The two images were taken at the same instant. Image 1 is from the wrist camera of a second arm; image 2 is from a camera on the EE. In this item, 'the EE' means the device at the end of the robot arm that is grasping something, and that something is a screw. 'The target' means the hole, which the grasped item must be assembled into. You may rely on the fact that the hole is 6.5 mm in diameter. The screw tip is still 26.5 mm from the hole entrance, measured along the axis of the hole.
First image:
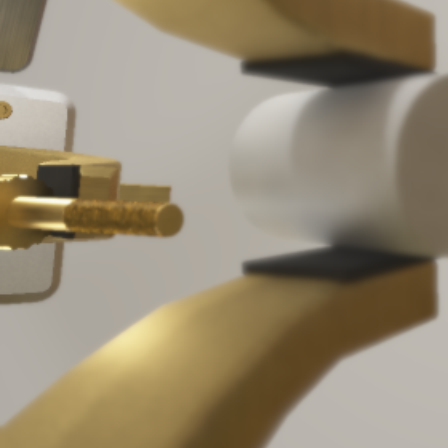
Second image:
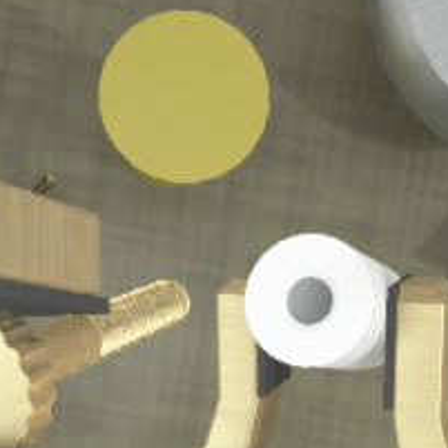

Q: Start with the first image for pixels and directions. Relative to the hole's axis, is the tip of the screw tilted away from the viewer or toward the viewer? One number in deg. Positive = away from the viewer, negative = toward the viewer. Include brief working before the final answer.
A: Tip at [170, 220]
30 mm back along its center line: [34, 213]
If it were straight, that would be at [87, 212]
The difference has a component of 54.9 px toward the viewer
At about 6.99 px/mm, that's 54.9 / 6.99 = 7.9 mm
Its rear end leans asin(7.9 / 30) = 15° that way, so its tip points away from the viewer
Answer: +15
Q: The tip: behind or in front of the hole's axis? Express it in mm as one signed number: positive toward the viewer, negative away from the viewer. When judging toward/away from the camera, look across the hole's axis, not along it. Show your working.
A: The first image: tip at [170, 220], hole at [298, 167]
The second image: tip at [169, 302], hole at [307, 300]
Let g be the gap along the axis, d the offset away from the first image's camera, and s the offset downward in the first image
s ≈ 7.5 mm
In the first image it looks 17.2 mm out along the axis: 0.56 g - 0.83 d + 0.07 s = 17.2
In the second image it looks 4.4 mm across the axis (down is positive): -0.95 d + 0.3 s = 4.4
Solving: g = 26.4 mm, d = -2.3 mm
Answer: +2.3
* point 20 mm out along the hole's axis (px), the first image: [213, 168]
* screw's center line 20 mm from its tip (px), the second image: [77, 342]
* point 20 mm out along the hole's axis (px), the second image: [255, 284]
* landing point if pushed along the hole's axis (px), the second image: [253, 318]
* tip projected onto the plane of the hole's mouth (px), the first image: [277, 230]
